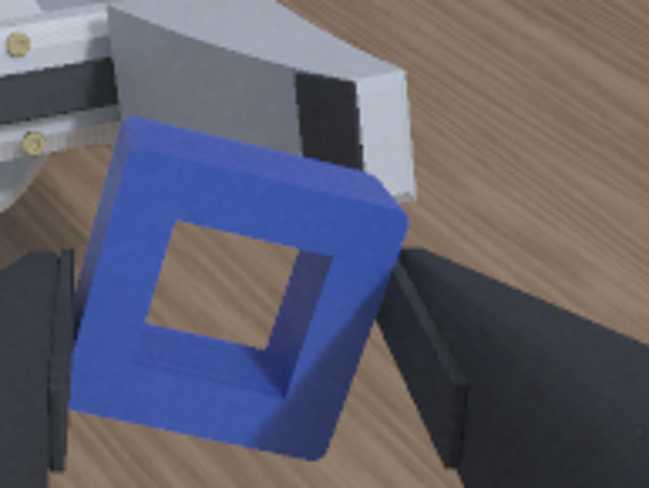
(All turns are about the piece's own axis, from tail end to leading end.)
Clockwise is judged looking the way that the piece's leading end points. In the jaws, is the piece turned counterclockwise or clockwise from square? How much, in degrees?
15° clockwise
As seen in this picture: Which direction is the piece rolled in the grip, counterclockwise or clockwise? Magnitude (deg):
15° clockwise
